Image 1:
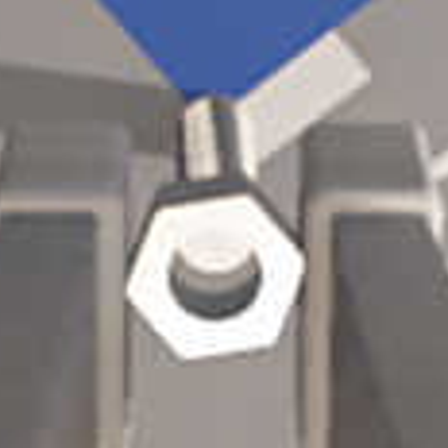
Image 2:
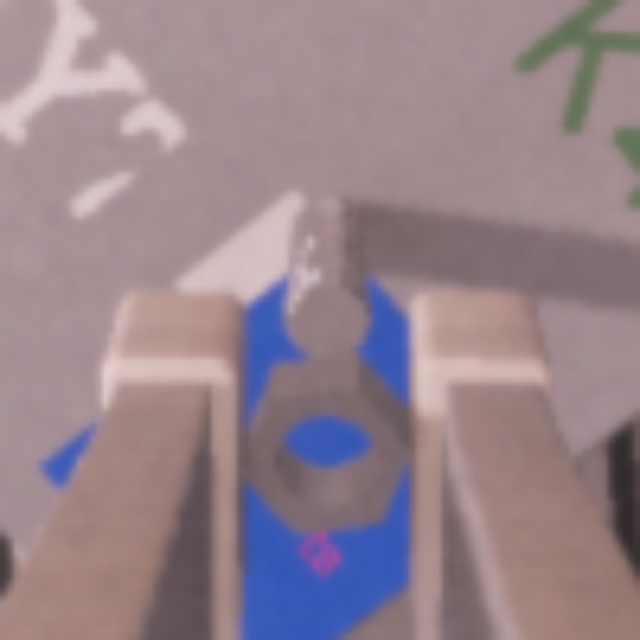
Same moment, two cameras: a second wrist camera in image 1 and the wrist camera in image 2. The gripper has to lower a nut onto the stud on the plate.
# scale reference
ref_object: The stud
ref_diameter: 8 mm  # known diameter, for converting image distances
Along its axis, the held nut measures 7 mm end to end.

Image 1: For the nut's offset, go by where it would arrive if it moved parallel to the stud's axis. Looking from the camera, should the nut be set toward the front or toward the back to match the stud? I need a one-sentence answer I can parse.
It should be set toward the back.

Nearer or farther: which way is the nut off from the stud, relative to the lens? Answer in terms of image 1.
Nearer
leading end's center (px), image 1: (213, 245)
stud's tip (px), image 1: (215, 234)
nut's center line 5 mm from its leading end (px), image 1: (214, 268)
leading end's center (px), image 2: (328, 422)
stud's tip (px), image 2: (327, 321)
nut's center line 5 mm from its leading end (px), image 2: (327, 451)
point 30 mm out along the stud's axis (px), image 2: (326, 468)
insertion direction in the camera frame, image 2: [-0.01, -0.18, 0.98]
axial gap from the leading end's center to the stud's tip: 12 mm
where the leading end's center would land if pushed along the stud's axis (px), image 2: (328, 368)
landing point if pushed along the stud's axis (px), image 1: (214, 187)

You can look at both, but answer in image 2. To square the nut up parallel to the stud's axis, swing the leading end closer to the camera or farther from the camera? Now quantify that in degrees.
3.8° farther
